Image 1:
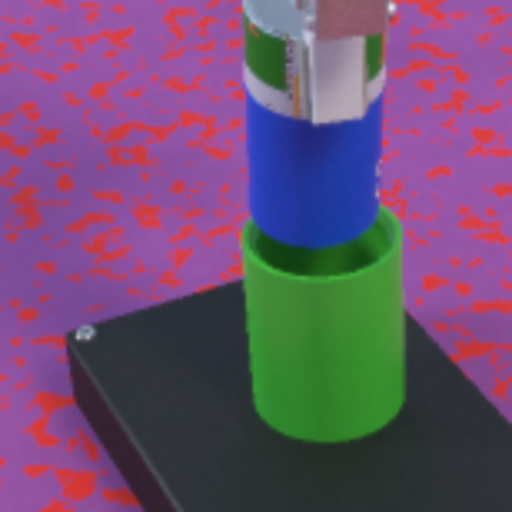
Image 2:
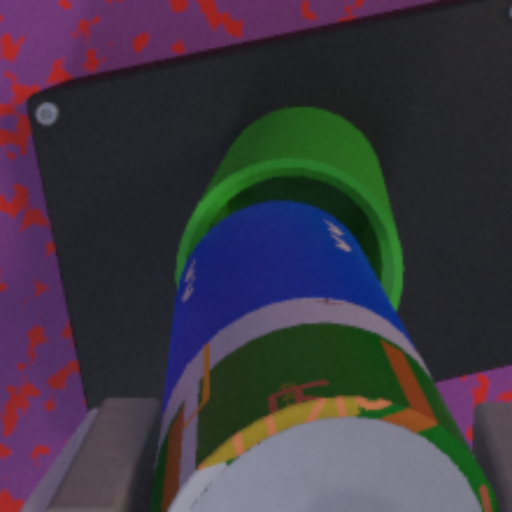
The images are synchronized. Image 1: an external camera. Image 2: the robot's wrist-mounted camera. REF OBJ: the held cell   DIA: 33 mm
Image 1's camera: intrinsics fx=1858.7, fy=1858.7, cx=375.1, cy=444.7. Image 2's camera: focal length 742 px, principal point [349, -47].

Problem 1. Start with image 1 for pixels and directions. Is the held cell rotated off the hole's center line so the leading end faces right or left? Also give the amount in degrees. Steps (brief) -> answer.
Leading end at [313, 204]
20 mm back along its center line: [314, 141]
If it were straight, that would be at [310, 134]
The difference has a component of 3.7 px right
At about 4.11 px/mm, that's 3.7 / 4.11 = 0.9 mm
Its tail end leans asin(0.9 / 20) = 3° that way, so its leading end points left
Answer: 3° left
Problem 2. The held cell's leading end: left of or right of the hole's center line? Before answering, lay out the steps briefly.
Leading end at [313, 204], hole at [321, 234]
Gap along the axis ≈ 8.1 mm
Pushed straight in, it lands at [315, 231]
Its miss has a component of 6.3 px left
Scale that way ≈ 3.95 px/mm
Offset = 6.3 / 3.95 = 1.6 mm
Answer: left
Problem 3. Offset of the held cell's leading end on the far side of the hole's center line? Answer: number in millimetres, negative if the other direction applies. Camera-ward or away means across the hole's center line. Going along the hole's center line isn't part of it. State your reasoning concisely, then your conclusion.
Image 1: leading end at [313, 204], hole at [321, 234]
Image 2: leading end at [275, 299], hole at [290, 272]
Let g be the gap along the axis, d the offset away from image 1's camera, and s the offset to the right in image 1
s ≈ -1.6 mm
In image 1 it looks 7.7 mm out along the axis: 0.84 g + 0.55 d = 7.7
In image 2 it looks -1.8 mm across the axis (right is positive): -1.0 d + 0.09 s = -1.8
Solving: g = 8.1 mm, d = 1.7 mm
Answer: 1.7
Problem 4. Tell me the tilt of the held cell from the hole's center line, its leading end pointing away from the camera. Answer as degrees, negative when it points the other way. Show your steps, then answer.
Leading end at [313, 204]
20 mm back along its center line: [314, 141]
If it were straight, that would be at [310, 134]
The difference has a component of 6.1 px closer to the camera
At about 2.1 px/mm, that's 6.1 / 2.1 = 2.9 mm
Its tail end leans asin(2.9 / 20) = 8° that way, so its leading end points farther from the camera
Answer: 8
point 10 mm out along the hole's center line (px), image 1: [320, 201]
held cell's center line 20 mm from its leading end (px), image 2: [287, 358]
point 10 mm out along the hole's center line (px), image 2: [286, 296]
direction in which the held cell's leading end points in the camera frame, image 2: [-0.18, 0.04, 0.98]
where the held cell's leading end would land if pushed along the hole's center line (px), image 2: [279, 279]
